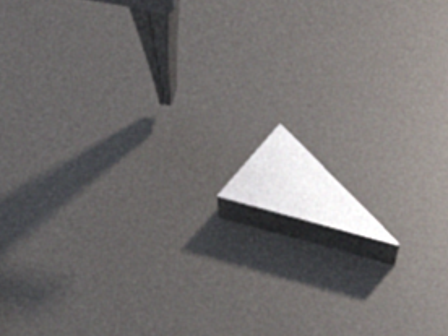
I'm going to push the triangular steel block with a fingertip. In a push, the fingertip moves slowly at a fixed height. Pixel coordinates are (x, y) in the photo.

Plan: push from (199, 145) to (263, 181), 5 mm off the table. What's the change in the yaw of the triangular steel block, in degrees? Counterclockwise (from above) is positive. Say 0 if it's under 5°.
0
